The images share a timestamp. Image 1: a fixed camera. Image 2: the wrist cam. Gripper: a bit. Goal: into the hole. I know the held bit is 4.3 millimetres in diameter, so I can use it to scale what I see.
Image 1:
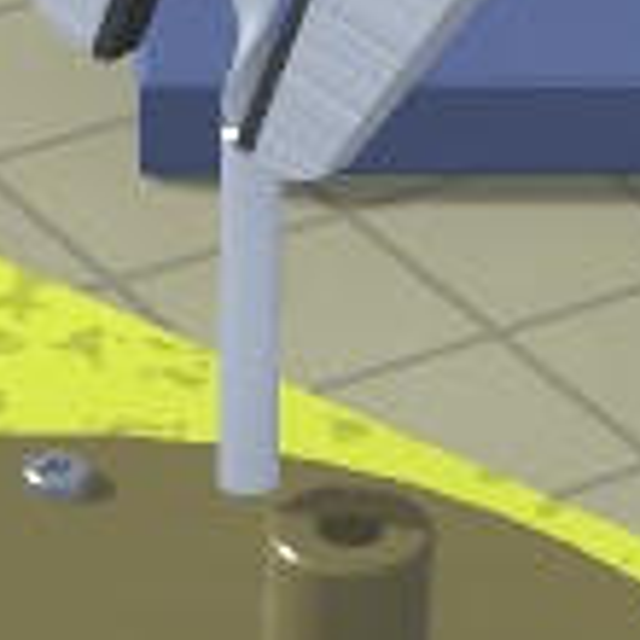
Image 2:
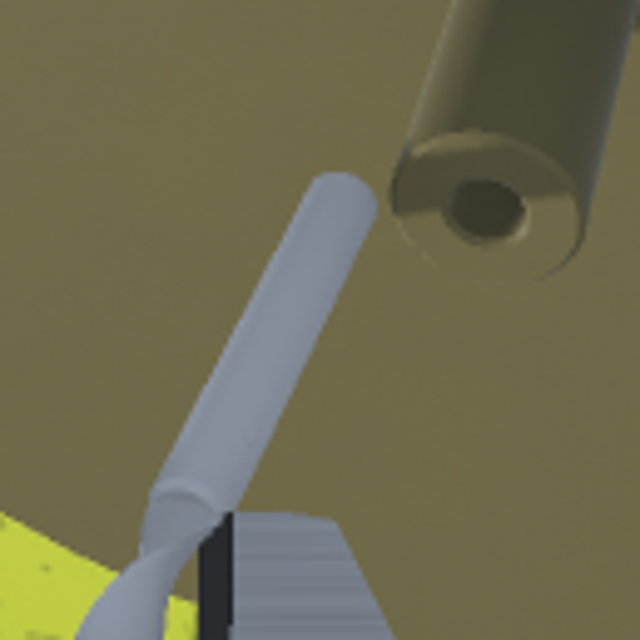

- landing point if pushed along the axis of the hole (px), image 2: (345, 194)
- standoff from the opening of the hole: 0.3 mm
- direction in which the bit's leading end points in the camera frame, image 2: [0.32, -0.49, 0.81]
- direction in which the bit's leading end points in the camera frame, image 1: [0.02, 0.90, 0.43]
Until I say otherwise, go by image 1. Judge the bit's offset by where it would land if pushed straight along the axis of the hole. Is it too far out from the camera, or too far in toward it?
Too far out from the camera, 4.3 mm.
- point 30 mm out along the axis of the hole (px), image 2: (375, 604)
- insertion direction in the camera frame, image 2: [0.26, -0.56, 0.79]
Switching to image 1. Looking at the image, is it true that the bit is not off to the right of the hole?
Yes
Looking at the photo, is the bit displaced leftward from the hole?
Yes
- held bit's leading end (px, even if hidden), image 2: (344, 197)
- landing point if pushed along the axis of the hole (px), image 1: (248, 490)
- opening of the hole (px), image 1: (351, 526)
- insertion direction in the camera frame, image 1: [0.02, 0.86, 0.51]
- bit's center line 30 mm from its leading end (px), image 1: (252, 100)
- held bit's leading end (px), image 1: (248, 486)
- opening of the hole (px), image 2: (486, 213)
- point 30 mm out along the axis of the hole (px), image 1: (362, 155)
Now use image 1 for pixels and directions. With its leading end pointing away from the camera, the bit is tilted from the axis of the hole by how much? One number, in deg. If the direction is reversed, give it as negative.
-5
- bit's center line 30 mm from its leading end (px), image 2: (173, 541)
